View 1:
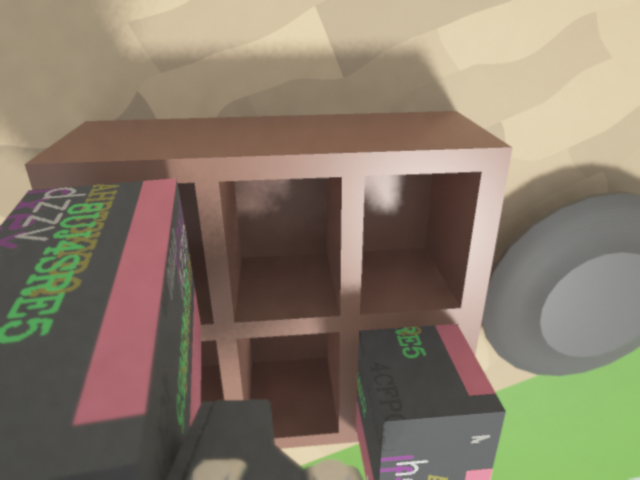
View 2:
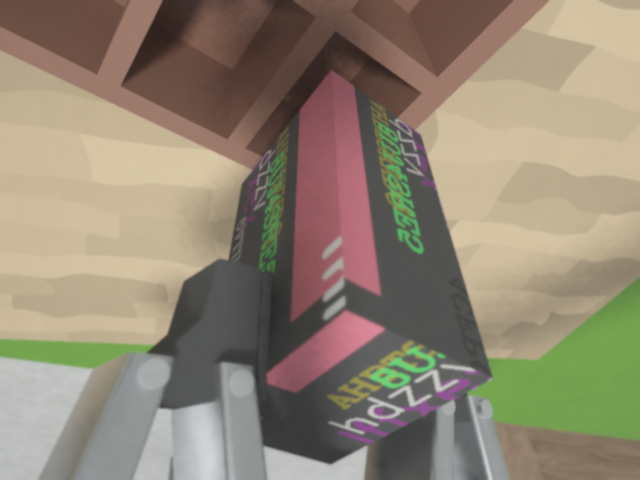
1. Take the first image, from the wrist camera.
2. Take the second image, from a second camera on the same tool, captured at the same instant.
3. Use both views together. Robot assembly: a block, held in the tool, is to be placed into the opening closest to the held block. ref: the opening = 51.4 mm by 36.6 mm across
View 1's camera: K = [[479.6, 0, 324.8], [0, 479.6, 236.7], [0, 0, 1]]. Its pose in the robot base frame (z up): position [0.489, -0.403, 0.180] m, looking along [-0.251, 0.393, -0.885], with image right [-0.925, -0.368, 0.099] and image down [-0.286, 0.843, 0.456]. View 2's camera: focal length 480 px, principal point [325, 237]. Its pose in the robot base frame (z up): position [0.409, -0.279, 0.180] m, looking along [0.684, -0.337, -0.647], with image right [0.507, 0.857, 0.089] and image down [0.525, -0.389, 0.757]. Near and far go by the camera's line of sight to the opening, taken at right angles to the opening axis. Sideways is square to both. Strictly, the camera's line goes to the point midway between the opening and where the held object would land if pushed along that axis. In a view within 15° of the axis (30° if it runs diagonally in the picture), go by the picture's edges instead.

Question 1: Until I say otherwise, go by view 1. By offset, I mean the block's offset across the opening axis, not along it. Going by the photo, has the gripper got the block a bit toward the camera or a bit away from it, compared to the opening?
A bit toward the camera, 4.1 mm.
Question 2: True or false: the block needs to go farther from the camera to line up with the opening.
True
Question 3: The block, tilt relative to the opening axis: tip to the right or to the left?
left
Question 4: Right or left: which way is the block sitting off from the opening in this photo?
left
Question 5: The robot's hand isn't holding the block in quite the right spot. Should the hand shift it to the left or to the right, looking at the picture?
It should shift it to the right.
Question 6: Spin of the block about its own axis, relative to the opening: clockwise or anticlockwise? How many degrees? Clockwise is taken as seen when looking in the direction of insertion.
0 deg
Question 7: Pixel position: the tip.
[124, 267]
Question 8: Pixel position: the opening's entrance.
[145, 261]
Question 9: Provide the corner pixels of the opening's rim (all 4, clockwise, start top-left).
[64, 187], [194, 182], [214, 324], [103, 331]
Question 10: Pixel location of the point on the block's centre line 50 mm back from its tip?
[88, 402]
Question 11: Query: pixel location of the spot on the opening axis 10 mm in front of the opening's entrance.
[138, 278]
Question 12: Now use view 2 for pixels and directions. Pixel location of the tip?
[327, 160]
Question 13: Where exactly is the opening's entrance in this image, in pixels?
[330, 121]
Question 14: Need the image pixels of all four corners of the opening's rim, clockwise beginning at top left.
[335, 30], [422, 93], [327, 189], [244, 148]
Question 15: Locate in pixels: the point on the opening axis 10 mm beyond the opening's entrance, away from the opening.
[333, 139]
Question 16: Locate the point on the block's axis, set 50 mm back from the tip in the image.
[331, 272]
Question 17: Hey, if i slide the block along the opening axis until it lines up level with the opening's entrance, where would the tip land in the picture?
[324, 135]
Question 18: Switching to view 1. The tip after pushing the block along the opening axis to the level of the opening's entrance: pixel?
[136, 245]
